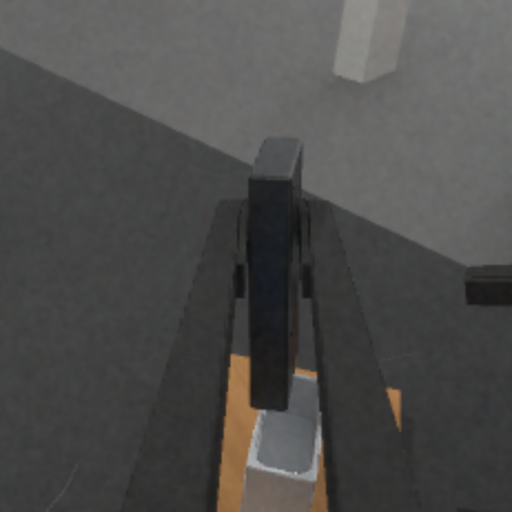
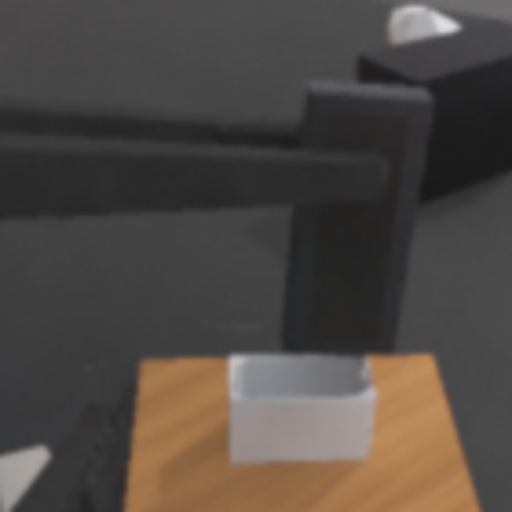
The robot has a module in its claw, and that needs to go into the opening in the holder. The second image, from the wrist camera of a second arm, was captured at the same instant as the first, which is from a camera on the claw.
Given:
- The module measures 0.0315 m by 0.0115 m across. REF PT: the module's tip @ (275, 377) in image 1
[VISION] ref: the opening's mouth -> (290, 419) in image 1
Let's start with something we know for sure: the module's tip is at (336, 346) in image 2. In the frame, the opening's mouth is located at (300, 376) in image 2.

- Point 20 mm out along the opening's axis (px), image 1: (300, 367)
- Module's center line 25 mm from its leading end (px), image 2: (346, 266)
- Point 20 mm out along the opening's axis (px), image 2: (303, 318)
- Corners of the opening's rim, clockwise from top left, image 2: (235, 360), (361, 358), (368, 394), (235, 397)
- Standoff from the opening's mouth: 4.9 mm
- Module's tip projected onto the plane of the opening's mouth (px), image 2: (335, 360)
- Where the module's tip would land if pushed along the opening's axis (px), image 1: (273, 389)
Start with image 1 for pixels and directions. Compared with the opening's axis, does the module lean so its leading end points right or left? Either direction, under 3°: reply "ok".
Right
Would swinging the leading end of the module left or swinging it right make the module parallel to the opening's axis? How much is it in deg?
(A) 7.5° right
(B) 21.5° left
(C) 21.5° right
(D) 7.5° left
D
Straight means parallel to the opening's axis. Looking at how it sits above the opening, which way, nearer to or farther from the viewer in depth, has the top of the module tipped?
Away from the viewer
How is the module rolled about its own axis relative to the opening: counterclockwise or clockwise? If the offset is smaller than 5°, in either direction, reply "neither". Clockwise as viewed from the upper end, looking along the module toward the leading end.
neither
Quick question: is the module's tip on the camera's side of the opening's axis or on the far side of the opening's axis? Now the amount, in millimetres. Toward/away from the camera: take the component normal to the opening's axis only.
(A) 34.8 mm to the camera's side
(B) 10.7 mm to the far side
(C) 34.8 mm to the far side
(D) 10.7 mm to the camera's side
B
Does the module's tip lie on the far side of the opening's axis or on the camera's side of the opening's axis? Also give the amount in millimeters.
10.7 mm to the far side
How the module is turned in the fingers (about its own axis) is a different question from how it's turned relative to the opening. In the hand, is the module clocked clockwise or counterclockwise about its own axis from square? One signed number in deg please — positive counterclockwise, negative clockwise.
-7.9
